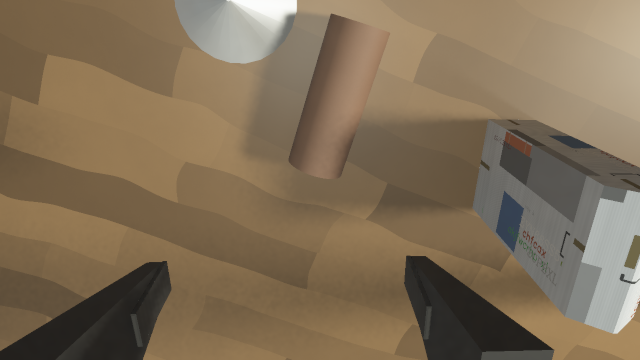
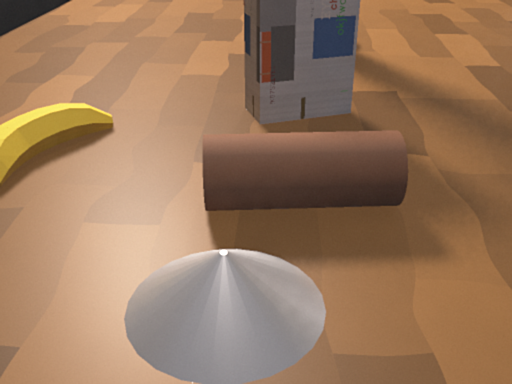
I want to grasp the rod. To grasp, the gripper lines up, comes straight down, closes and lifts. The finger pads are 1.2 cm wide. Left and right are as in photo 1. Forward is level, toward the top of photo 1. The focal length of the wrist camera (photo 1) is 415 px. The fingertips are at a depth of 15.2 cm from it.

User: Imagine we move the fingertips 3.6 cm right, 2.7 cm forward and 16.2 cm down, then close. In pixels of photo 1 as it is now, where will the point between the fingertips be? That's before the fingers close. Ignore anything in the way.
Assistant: (349, 107)

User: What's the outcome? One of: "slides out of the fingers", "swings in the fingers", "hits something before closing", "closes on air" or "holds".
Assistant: holds

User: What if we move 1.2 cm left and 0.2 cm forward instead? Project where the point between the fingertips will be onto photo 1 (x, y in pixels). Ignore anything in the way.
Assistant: (255, 267)

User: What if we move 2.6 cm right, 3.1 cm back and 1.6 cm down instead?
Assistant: (352, 312)

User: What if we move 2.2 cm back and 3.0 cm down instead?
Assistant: (292, 274)

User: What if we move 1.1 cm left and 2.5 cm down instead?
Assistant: (265, 238)

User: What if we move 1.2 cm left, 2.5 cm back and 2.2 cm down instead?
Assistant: (264, 292)

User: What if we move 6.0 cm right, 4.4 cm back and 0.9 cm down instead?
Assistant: (432, 346)

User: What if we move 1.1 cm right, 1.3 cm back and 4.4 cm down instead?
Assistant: (316, 242)
